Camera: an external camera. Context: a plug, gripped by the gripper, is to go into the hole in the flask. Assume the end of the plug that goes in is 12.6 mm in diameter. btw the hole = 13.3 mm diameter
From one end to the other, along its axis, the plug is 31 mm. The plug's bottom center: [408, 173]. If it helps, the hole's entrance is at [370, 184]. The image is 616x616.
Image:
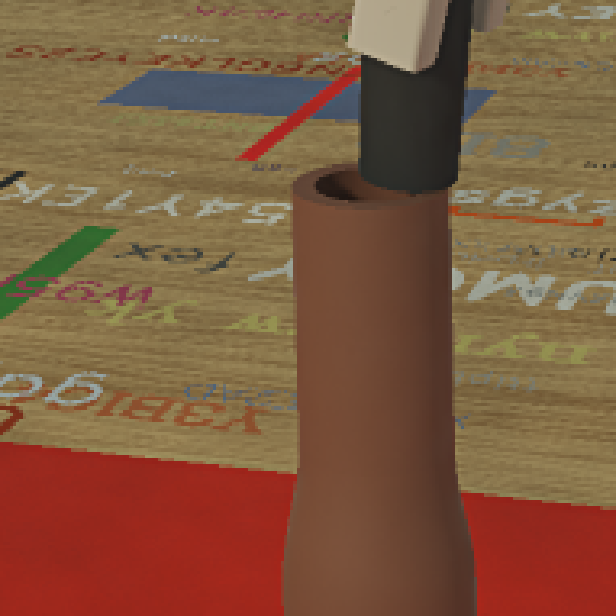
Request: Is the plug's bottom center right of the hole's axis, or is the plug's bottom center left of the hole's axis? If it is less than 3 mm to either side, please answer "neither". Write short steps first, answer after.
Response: Bottom at [408, 173], hole at [370, 184]
Gap along the axis ≈ 0.8 mm
Pushed straight in, it lands at [408, 180]
Its miss has a component of 38.3 px right
Scale that way ≈ 8.49 px/mm
Offset = 38.3 / 8.49 = 4.5 mm
=> Right
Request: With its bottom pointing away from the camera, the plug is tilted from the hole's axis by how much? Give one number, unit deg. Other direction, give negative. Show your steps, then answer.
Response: Bottom at [408, 173]
10 mm back along its center line: [412, 93]
If it were straight, that would be at [406, 91]
The difference has a component of 1.8 px toward the camera
At about 2.19 px/mm, that's 1.8 / 2.19 = 0.8 mm
Its tail end leans asin(0.8 / 10) = 5° that way, so its bottom points away from the camera
=> 5
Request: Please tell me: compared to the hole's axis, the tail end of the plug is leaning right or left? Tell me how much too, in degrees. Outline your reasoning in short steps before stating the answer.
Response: Bottom at [408, 173]
10 mm back along its center line: [412, 93]
If it were straight, that would be at [406, 91]
The difference has a component of 6.0 px right
At about 8.54 px/mm, that's 6.0 / 8.54 = 0.7 mm
Its tail end leans asin(0.7 / 10) = 4° that way, so its bottom points left
=> 4° right
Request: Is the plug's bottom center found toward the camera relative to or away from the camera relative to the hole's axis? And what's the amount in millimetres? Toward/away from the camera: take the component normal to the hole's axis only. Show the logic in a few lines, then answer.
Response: Bottom at [408, 173], hole at [370, 184]
Gap along the axis ≈ 0.8 mm
Pushed straight in, it lands at [408, 180]
Its miss has a component of 3.8 px away from the camera
Scale that way ≈ 2.52 px/mm
Offset = 3.8 / 2.52 = 1.5 mm
=> 1.5 mm away
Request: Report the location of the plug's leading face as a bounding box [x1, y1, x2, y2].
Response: [359, 155, 458, 192]
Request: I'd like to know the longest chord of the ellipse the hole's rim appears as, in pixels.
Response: 113
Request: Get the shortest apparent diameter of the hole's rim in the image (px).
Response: 34
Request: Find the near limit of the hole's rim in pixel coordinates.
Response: [370, 201]
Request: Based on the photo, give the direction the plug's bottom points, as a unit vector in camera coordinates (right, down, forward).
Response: [-0.04, 0.97, 0.23]
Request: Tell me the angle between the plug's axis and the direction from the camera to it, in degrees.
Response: 68
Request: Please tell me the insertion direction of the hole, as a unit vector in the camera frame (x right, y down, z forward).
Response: [0.03, 0.99, 0.15]
